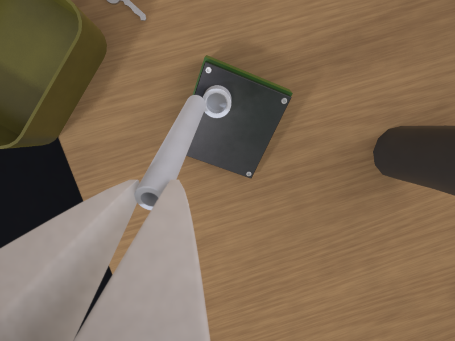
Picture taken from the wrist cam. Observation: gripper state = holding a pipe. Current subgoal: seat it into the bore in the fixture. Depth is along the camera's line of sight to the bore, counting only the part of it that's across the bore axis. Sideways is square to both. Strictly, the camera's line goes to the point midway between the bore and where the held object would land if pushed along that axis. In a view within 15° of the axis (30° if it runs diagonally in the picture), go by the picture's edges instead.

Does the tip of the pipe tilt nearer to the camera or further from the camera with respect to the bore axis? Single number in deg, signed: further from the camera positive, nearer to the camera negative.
-10
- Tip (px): [196, 104]
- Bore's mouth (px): [216, 103]
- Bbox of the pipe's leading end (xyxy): [186, 94, 205, 113]
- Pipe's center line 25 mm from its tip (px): [190, 116]
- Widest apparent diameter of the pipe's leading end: 20 px
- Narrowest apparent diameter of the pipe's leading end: 18 px
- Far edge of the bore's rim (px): [212, 113]
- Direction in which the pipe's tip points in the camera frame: [0.10, -0.60, 0.79]
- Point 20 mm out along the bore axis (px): [214, 109]
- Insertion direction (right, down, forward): [0.03, -0.47, 0.88]
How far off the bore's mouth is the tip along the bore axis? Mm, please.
Can't tell exactly when looking along the axis: probably 0 to 15 mm. A look from the side would help.
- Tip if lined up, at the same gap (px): [216, 104]
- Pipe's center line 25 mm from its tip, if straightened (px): [192, 111]
